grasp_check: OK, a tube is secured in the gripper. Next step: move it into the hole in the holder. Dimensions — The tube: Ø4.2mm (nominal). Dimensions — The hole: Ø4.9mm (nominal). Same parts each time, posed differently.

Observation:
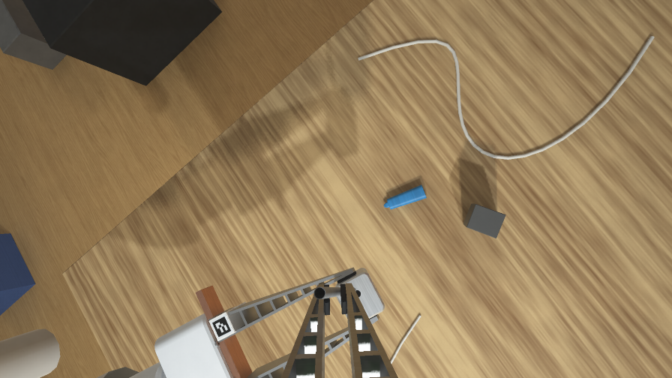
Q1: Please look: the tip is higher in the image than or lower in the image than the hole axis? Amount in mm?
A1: Higher, 3.3 mm
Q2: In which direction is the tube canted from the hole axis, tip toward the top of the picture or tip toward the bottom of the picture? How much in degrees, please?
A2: Down, 6°
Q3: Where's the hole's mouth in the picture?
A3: (357, 293)
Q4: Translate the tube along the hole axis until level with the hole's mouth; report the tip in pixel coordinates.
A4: (353, 289)
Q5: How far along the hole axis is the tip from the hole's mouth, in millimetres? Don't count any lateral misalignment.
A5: Hard to tell when looking along the axis: probably 0 to 28 mm. A look from the side would help.

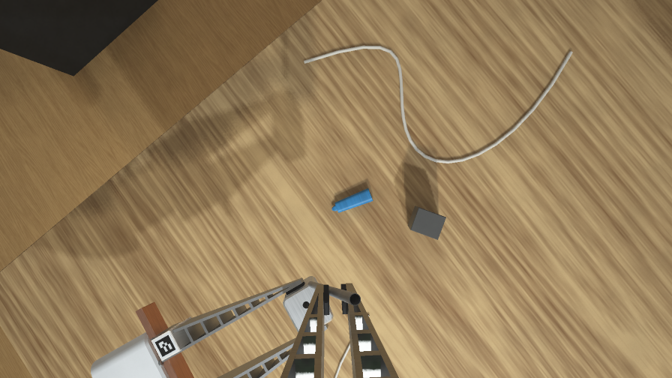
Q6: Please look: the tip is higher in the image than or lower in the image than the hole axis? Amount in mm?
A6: Higher, 15.9 mm
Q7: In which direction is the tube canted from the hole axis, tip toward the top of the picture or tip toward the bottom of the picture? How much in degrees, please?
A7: Down, 5°
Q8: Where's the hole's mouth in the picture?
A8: (306, 304)
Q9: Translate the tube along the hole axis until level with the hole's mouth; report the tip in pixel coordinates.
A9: (310, 282)
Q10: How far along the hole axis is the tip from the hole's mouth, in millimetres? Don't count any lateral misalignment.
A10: Hard to tell when looking along the axis: probably 4 to 33 mm. A look from the side would help.

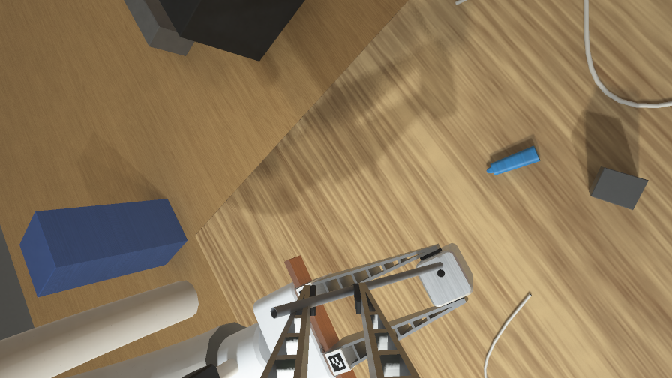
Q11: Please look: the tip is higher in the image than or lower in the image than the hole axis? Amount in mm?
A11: Higher, 6.0 mm
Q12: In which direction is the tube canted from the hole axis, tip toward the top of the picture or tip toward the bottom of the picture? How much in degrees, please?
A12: Up, 2°
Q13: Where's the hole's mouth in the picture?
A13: (440, 273)
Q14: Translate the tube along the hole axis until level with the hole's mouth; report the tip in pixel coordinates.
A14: (440, 263)
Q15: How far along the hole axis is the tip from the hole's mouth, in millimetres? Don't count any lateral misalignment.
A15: Hard to tell when looking along the axis: probably 0 to 24 mm. A look from the side would help.

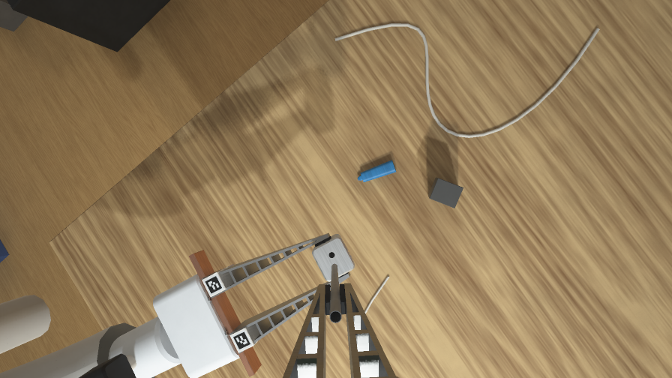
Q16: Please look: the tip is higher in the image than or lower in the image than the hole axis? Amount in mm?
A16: Lower, 2.7 mm
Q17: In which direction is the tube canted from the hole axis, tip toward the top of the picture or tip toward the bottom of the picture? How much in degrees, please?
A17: 0°
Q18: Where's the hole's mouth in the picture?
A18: (331, 255)
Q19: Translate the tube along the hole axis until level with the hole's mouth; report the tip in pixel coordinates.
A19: (334, 258)
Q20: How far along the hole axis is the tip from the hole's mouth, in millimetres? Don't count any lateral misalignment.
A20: Hard to tell when looking along the axis: probably 41 to 73 mm. A look from the side would help.

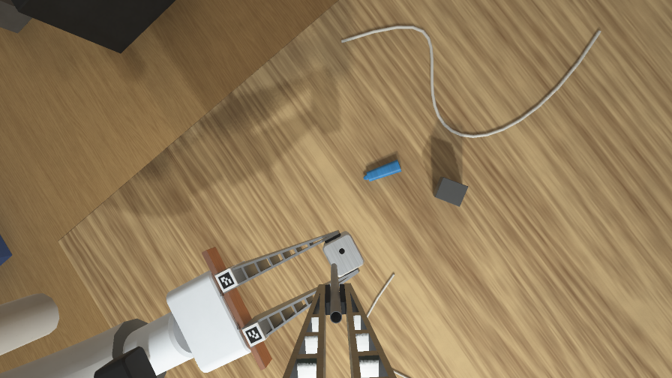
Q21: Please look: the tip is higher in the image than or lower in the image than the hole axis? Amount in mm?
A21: Lower, 4.9 mm
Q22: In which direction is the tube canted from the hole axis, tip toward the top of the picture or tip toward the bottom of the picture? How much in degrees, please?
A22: 0°
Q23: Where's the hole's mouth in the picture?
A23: (341, 251)
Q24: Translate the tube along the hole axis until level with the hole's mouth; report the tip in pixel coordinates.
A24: (333, 257)
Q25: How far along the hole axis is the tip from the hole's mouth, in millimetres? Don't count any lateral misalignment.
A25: Hard to tell when looking along the axis: probably 49 to 82 mm. A look from the side would help.
